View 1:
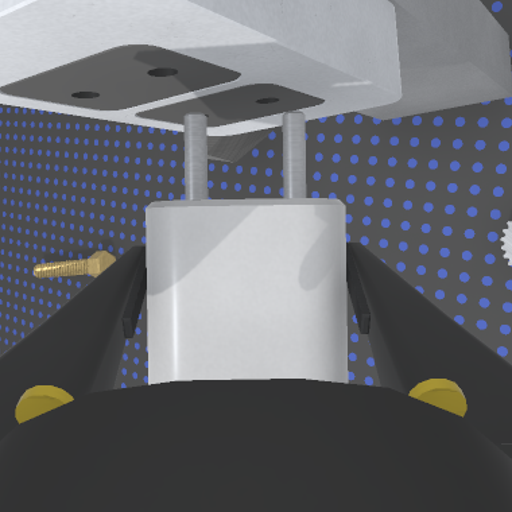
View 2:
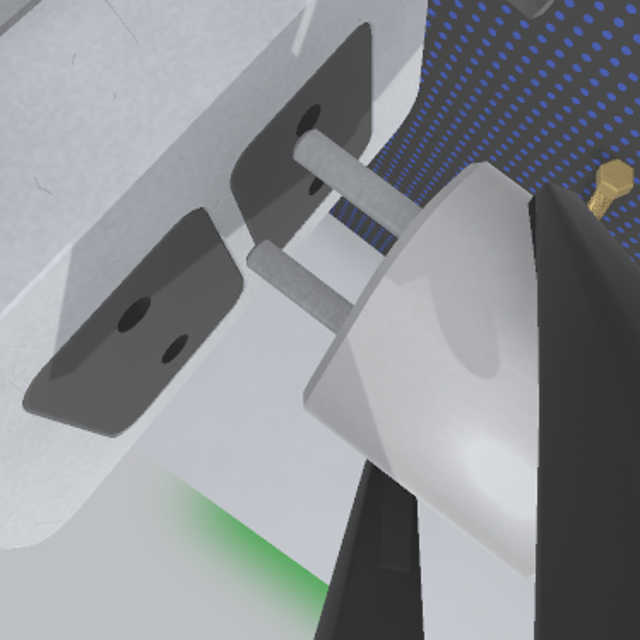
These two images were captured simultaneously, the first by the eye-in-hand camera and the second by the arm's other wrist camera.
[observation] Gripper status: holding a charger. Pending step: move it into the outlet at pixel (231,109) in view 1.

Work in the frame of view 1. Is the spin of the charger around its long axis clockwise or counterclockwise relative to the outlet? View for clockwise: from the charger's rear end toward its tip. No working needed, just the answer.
clockwise

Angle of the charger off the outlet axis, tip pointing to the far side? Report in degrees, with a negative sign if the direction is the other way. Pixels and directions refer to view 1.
-1

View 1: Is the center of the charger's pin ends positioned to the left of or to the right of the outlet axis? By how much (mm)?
2.6 mm right

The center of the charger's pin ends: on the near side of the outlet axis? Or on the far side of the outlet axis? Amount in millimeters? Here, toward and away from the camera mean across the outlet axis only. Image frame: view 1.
16.0 mm to the near side

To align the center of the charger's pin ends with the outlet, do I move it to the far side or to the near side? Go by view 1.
far side
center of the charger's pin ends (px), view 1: (244, 113)
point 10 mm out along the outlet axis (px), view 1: (234, 154)
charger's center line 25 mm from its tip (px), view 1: (246, 242)
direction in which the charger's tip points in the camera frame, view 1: [-0.02, -1.00, 0.00]
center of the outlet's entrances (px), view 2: (314, 153)
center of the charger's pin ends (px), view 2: (277, 199)
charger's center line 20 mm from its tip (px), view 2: (406, 297)
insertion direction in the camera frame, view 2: [-0.82, -0.56, 0.09]
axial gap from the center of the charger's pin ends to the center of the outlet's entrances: 4.5 mm
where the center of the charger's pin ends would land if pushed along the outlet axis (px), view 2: (248, 179)
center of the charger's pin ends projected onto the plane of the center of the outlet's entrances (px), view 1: (242, 90)

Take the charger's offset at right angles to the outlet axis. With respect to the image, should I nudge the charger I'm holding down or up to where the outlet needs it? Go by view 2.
up

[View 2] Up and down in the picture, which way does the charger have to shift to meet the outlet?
Up
